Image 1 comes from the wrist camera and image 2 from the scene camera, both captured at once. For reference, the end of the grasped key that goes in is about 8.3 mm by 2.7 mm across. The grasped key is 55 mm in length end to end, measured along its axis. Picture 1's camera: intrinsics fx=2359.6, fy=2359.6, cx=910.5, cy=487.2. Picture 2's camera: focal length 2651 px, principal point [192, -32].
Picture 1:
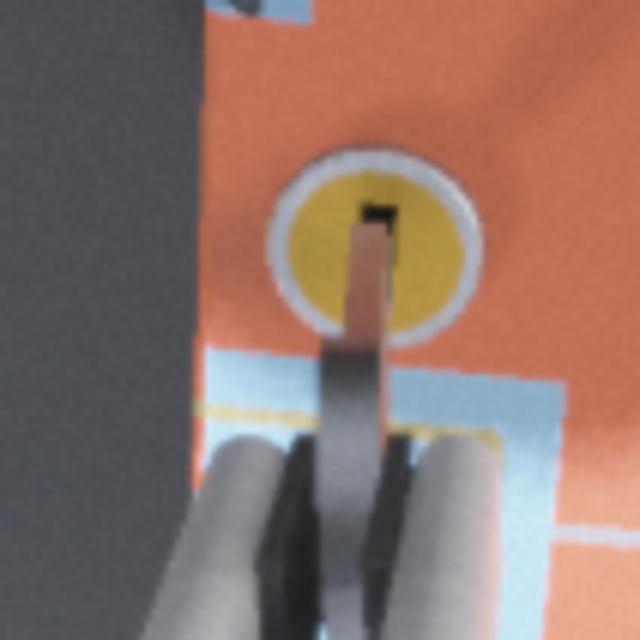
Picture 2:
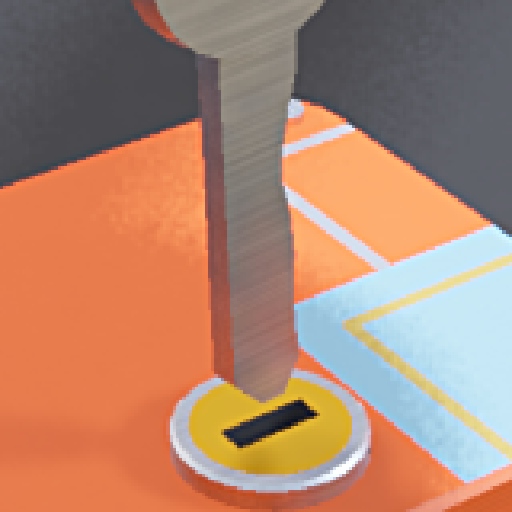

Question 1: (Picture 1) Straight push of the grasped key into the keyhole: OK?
Not yet. Tilt the grasped key's tail end 4° to the left, pivoting on its tip. Twist it 6° clockwise, as seen from its tail end. Shift the grasped key 0.8 mm further from the camera. Then guide it straight in.
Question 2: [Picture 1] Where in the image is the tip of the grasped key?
[372, 260]
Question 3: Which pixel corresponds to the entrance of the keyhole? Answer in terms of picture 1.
[375, 253]
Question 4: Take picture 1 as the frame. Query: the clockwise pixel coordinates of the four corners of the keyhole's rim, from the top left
[359, 202], [397, 206], [391, 304], [354, 300]
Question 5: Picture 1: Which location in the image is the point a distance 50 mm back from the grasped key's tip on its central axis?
[356, 550]
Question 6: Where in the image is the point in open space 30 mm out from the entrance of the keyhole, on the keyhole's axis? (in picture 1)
[334, 401]
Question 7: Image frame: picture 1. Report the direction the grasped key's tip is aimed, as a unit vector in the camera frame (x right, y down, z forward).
[-0.18, -0.44, 0.88]
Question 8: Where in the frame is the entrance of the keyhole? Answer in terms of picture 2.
[270, 423]
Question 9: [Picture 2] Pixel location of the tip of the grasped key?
[262, 392]
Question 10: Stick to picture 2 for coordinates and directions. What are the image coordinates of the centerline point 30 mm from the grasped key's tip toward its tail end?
[248, 78]
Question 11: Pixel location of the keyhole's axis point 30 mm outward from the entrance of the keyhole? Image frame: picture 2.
[272, 126]
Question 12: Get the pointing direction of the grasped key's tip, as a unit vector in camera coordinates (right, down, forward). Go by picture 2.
[0.05, 0.92, 0.40]
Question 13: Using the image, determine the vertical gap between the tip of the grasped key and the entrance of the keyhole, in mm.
3.7 mm
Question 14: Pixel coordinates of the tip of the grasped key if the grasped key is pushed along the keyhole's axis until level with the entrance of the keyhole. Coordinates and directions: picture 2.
[262, 427]
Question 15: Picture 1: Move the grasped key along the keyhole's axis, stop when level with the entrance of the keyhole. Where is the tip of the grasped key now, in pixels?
[376, 244]
